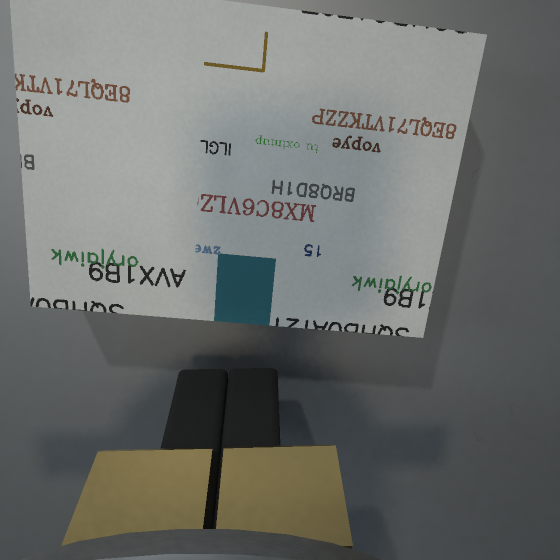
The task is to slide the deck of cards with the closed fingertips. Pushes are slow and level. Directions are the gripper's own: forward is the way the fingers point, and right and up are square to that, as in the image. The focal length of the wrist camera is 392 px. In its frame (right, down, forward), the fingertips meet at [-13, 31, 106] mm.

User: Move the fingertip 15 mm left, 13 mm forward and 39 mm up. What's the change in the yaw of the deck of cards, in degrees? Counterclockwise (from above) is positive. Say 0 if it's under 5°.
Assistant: -18
